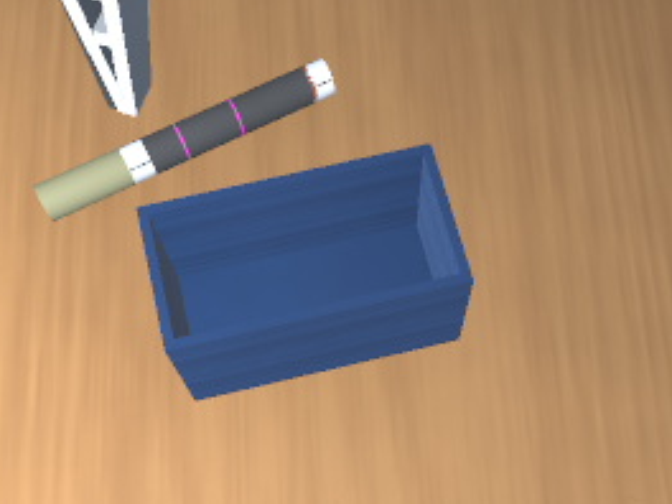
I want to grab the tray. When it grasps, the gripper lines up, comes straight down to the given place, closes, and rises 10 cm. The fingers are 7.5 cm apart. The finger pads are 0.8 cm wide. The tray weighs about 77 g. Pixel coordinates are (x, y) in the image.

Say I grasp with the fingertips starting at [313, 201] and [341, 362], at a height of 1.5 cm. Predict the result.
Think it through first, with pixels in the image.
Way in: clear.
The fingers overlap it by 3.6 cm from their tips.
Width at the pads: 6.1 cm
Once gripped, the pads press on it about 5° from head-on.
Weight: about 77 g
Center of mass: [308, 283], 0.8 cm horizontally from the middle of where it's gripped
The pads can hold that.
Answer: It's held firmly, and lifts cleanly.
